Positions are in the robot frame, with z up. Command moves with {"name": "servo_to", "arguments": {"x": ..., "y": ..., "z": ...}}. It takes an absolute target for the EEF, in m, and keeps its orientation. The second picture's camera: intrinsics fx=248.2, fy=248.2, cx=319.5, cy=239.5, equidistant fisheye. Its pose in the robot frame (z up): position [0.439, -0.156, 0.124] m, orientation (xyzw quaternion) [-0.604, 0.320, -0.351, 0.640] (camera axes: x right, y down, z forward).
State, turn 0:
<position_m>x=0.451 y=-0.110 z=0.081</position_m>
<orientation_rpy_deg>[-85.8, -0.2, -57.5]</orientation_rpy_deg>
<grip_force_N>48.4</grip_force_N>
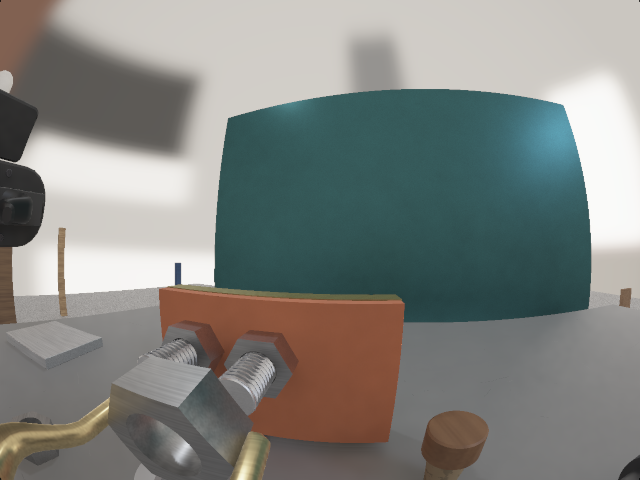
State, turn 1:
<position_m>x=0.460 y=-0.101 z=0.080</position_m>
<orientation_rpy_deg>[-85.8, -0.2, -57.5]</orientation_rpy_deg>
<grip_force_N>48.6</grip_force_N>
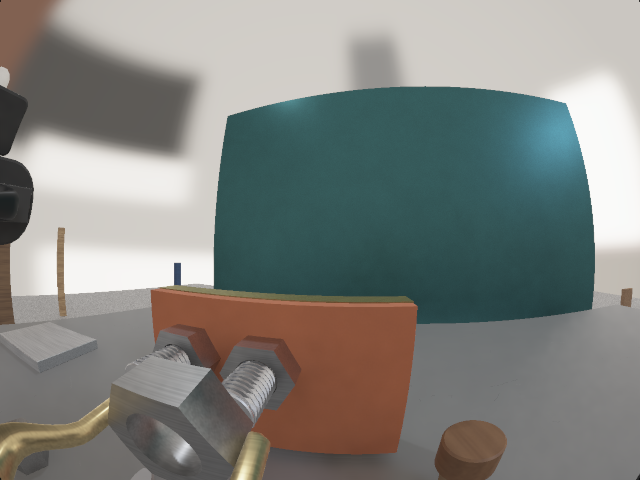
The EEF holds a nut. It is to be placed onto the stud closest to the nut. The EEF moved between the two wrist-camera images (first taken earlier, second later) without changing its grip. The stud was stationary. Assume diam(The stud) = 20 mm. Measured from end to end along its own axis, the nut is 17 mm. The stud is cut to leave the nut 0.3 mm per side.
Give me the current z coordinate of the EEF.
0.080

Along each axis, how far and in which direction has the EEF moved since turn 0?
x=0.009 y=0.009 z=-0.001

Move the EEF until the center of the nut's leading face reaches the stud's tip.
{"name": "servo_to", "arguments": {"x": 0.477, "y": -0.094, "z": 0.067}}

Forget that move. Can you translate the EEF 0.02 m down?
{"name": "servo_to", "arguments": {"x": 0.460, "y": -0.101, "z": 0.060}}

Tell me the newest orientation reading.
[-85.8, -0.2, -57.5]
